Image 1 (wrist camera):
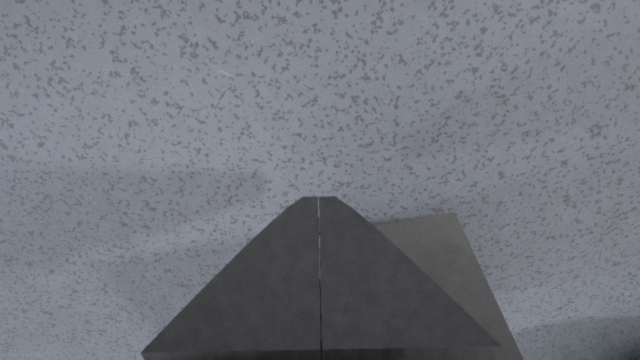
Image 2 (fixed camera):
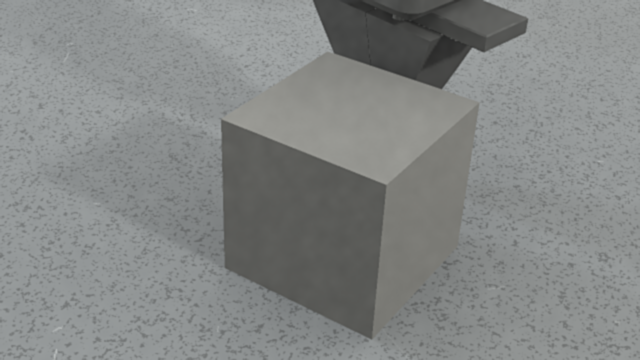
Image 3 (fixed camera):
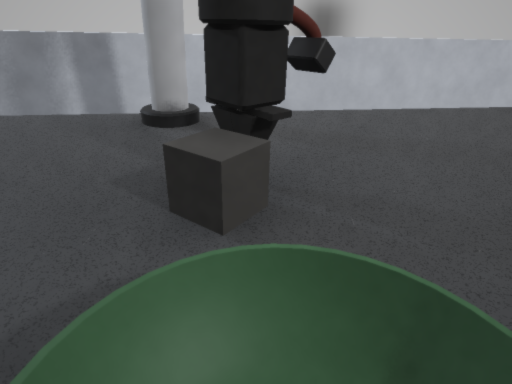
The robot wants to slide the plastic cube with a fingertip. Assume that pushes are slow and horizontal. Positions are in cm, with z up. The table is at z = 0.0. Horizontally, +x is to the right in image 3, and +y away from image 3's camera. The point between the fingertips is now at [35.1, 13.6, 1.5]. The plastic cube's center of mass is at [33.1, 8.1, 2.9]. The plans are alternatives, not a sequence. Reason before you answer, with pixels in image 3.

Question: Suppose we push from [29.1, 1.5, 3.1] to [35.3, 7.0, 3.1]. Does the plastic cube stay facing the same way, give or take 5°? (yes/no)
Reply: Center of mass: [218, 177]
Path: [142, 215] to [245, 180]
Looking along the push, its line passes 2.2 cm right of the center of mass.
Pushing on the right turns it counterclockwise.
Answer: no

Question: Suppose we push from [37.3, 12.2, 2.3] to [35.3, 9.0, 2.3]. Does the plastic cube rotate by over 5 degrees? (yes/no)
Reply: Center of mass: [218, 177]
Path: [269, 164] to [246, 178]
Looking along the push, its line passes 1.3 cm left of the center of mass.
Pushing on the left turns it clockwise.
Answer: yes
